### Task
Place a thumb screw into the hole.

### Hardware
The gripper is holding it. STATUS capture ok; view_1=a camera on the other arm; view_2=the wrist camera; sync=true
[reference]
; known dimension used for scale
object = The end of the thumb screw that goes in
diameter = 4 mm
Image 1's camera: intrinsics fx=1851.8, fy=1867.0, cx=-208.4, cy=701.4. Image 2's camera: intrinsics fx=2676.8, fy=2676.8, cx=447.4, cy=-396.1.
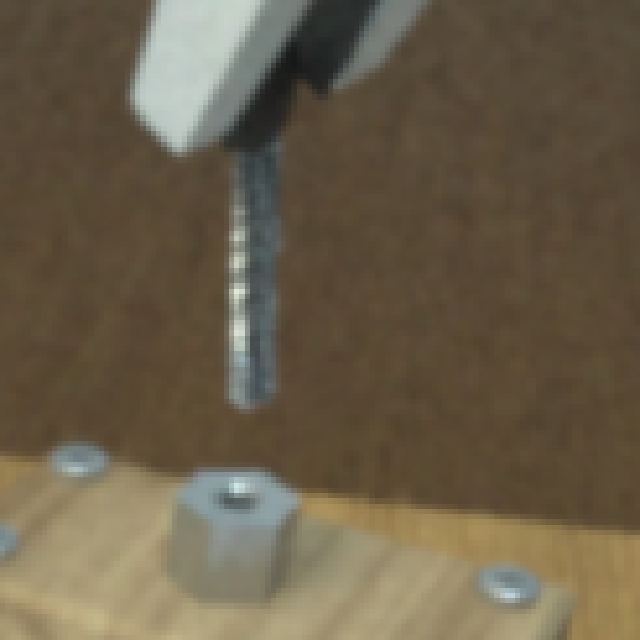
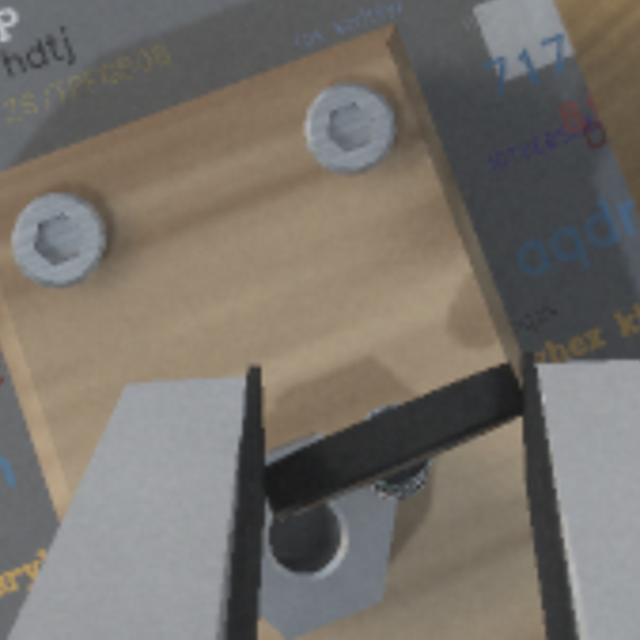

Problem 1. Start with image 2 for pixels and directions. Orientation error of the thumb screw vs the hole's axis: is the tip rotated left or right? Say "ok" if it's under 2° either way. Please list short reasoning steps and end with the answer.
Tip at [395, 464]
30 mm back along its center line: [394, 440]
If it were straight, that would be at [454, 476]
The difference has a component of 60.0 px left
At about 21.54 px/mm, that's 60.0 / 21.54 = 2.8 mm
Its rear end leans asin(2.8 / 30) = 5° that way, so its tip points right
Final answer: right

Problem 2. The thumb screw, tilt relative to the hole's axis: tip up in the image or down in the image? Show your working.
Tip at [395, 464]
30 mm back along its center line: [394, 440]
If it were straight, that would be at [454, 476]
The difference has a component of 36.0 px up in the image
At about 22.72 px/mm, that's 36.0 / 22.72 = 1.6 mm
Its rear end leans asin(1.6 / 30) = 3° that way, so its tip points down in the image
Final answer: down

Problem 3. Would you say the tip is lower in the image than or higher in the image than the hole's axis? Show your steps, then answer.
Tip at [395, 464], hole at [305, 535]
Gap along the axis ≈ 7.2 mm
Pushed straight in, it lands at [384, 462]
Its miss has a component of 73.5 px up in the image
Scale that way ≈ 17.85 px/mm
Offset = 73.5 / 17.85 = 4.1 mm
Final answer: higher
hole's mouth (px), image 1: [238, 497]
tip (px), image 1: [250, 398]
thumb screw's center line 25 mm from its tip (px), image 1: [258, 135]
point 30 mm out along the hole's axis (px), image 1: [283, 181]
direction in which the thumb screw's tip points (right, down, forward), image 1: [0.12, 0.81, 0.58]
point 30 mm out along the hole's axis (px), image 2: [342, 563]
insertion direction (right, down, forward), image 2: [-0.11, 0.29, 0.95]
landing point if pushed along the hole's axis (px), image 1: [240, 466]

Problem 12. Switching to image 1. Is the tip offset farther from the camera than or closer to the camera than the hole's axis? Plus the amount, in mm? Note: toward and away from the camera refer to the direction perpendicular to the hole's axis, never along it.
farther, 6.2 mm

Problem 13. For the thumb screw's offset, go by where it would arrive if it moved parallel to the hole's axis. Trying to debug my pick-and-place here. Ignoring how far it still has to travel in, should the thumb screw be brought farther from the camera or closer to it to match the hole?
Closer
